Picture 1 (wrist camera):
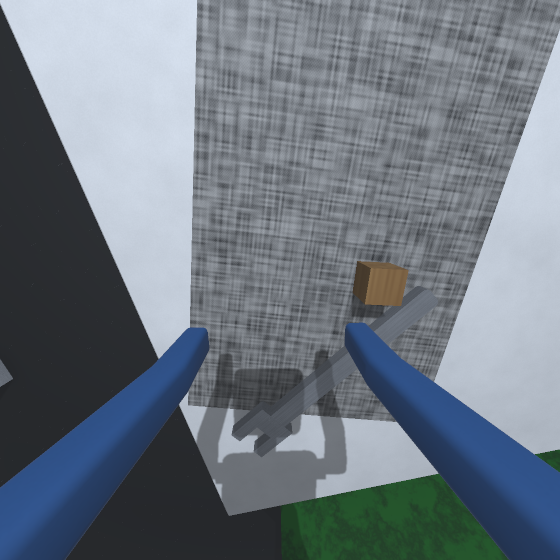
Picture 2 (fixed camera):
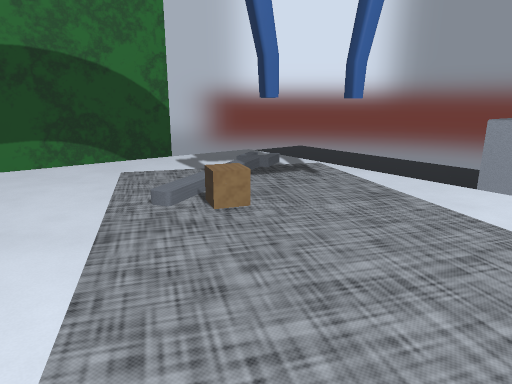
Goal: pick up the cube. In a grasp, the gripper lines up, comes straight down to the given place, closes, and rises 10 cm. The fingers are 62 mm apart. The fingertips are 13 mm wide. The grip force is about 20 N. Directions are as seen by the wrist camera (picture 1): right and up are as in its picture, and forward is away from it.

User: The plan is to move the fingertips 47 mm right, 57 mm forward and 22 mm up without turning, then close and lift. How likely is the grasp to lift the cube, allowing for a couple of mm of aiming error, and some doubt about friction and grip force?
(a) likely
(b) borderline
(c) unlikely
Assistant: c

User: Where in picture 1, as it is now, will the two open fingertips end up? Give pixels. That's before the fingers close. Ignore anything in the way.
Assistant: (301, 286) and (388, 284)

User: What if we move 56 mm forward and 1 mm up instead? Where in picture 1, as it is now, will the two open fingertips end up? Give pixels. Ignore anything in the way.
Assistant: (233, 317) and (322, 314)

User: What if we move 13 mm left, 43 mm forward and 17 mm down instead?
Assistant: (210, 348) and (306, 345)

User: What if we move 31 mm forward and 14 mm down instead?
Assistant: (225, 349) and (329, 346)

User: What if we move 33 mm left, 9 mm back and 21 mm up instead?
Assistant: (122, 295) and (272, 291)

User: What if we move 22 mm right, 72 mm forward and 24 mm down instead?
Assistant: (266, 346) and (346, 344)

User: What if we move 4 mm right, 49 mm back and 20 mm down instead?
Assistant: (160, 480) and (418, 469)

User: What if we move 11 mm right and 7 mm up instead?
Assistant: (232, 324) and (368, 320)

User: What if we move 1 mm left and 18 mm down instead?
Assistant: (207, 380) and (343, 375)
